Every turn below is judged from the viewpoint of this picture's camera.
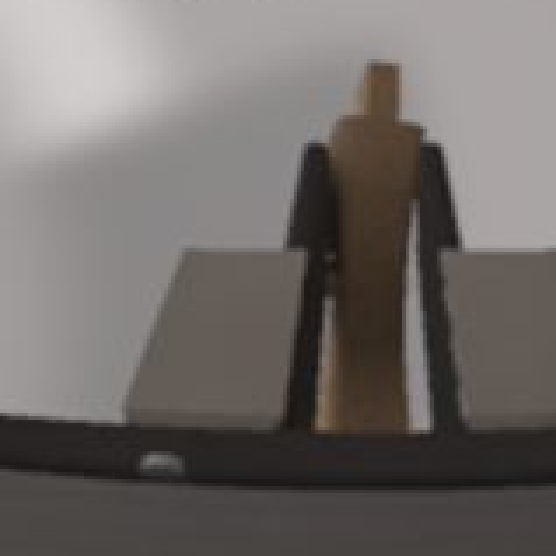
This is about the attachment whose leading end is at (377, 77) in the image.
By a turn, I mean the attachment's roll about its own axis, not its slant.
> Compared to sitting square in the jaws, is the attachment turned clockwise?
Yes
